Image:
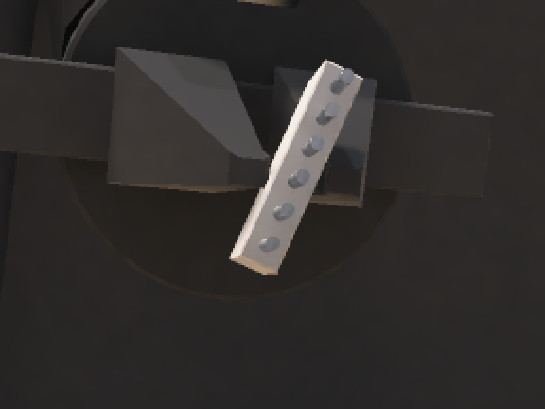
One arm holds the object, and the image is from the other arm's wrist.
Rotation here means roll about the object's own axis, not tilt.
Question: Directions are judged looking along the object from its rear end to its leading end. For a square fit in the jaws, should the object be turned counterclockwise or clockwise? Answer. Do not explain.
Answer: clockwise
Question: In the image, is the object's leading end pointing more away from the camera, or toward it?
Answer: toward
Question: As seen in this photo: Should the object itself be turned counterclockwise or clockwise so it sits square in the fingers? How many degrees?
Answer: counterclockwise, 20°
